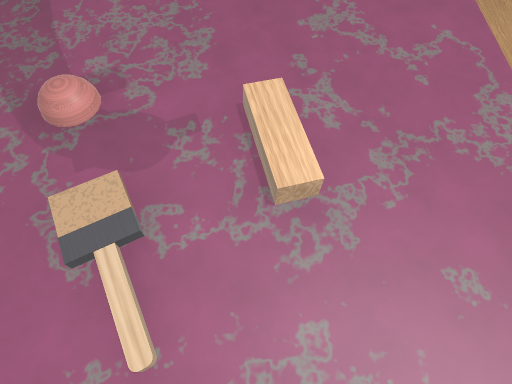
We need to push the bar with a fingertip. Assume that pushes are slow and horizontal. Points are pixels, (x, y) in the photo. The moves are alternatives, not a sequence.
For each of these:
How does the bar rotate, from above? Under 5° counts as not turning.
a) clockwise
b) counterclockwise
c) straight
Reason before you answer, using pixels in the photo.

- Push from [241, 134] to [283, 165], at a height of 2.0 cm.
Center of mass: [278, 137]
Looking along the push, its line passes 2.5 cm right of the center of mass.
Pushing on the right turns it counterclockwise.
Answer: b

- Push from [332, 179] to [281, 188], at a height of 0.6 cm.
Center of mass: [278, 137]
Looking along the push, its line passes 5.4 cm left of the center of mass.
Pushing on the left turns it clockwise.
Answer: a

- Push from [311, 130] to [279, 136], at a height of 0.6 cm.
Center of mass: [278, 137]
Looking along the push, its line passes 0.8 cm right of the center of mass.
Pushing on the right turns it counterclockwise.
Answer: b

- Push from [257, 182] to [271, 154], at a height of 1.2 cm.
Center of mass: [278, 137]
The line of the push goes through the center of mass.
The fingertip meets that side 52° from head-on, so it slides along it, and the force ends up right of the center of mass.
That turns it counterclockwise.
Answer: b

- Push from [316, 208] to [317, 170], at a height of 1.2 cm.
Center of mass: [278, 137]
Looking along the push, its line passes 4.1 cm right of the center of mass.
Pushing on the right turns it counterclockwise.
Answer: b

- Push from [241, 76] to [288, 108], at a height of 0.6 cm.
Center of mass: [278, 137]
Looking along the push, its line passes 4.5 cm left of the center of mass.
Pushing on the left turns it clockwise.
Answer: a

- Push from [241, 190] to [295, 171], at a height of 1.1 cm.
Center of mass: [278, 137]
Looking along the push, its line passes 4.1 cm right of the center of mass.
Pushing on the right turns it counterclockwise.
Answer: b

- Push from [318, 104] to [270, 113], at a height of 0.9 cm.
Center of mass: [278, 137]
Looking along the push, its line passes 3.9 cm right of the center of mass.
Pushing on the right turns it counterclockwise.
Answer: b
